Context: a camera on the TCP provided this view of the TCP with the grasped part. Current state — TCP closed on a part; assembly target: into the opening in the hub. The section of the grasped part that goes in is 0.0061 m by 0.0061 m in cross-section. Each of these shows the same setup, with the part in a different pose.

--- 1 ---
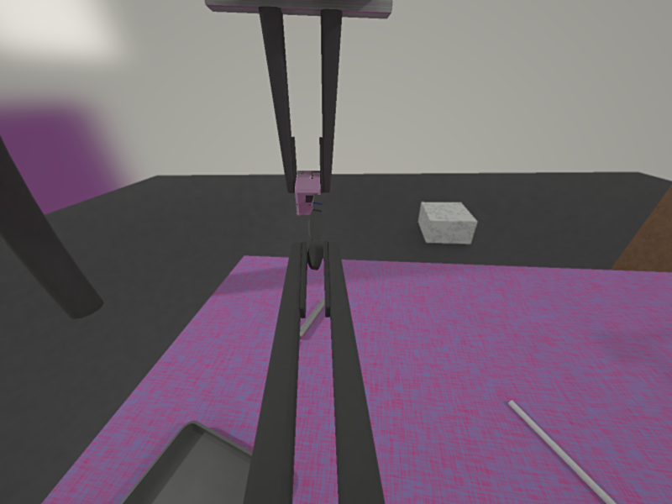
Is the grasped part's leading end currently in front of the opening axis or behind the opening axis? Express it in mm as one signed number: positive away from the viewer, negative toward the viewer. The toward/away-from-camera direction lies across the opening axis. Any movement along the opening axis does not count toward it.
-2

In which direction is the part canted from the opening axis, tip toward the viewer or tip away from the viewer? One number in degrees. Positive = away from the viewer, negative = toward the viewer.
-2.1

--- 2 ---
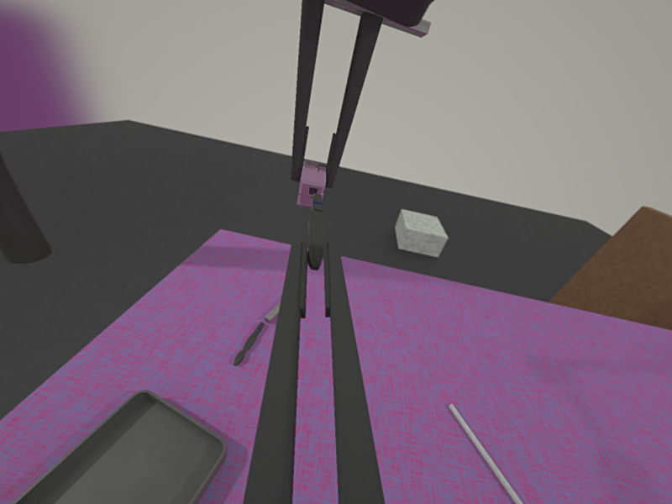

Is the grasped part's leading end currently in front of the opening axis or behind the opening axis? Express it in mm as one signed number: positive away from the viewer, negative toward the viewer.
0

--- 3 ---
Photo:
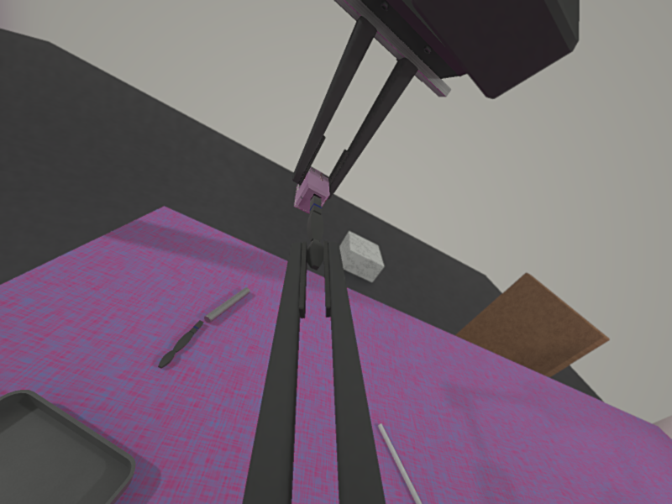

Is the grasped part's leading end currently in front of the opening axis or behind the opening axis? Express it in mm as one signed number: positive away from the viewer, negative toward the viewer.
0

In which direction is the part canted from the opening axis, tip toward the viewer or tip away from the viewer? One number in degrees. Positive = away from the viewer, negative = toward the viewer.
0.4

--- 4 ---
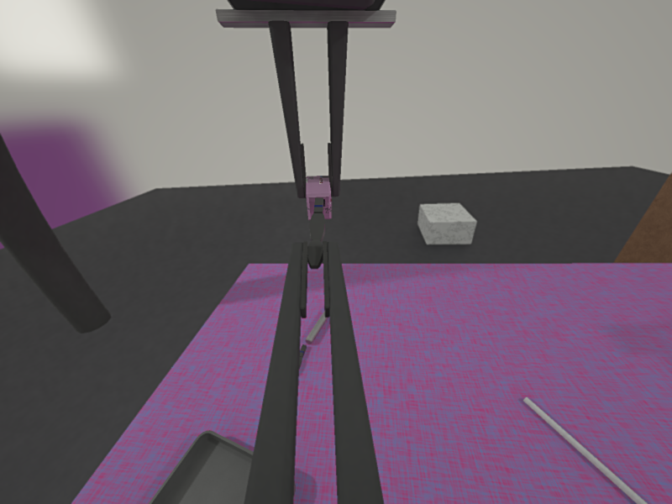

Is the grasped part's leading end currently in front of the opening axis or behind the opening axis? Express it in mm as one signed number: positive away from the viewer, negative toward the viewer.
-3

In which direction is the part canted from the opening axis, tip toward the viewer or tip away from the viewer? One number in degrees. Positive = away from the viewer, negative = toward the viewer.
-0.5

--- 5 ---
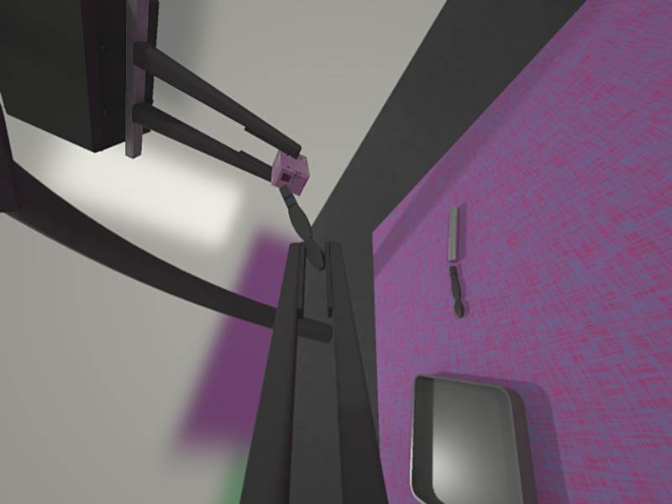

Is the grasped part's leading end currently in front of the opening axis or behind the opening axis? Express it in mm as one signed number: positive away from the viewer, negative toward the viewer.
3

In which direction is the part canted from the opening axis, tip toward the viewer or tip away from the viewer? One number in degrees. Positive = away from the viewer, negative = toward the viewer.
-7.9

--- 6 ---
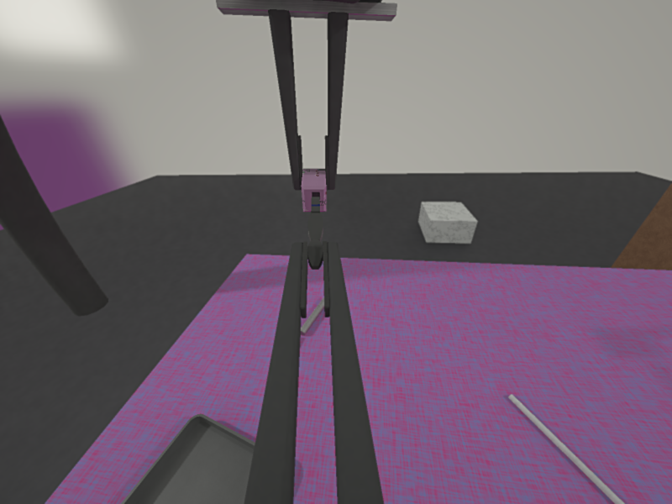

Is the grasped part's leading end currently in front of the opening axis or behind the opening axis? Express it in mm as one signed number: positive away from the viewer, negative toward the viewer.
0

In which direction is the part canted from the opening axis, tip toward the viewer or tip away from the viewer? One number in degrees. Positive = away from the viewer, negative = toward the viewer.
0.0
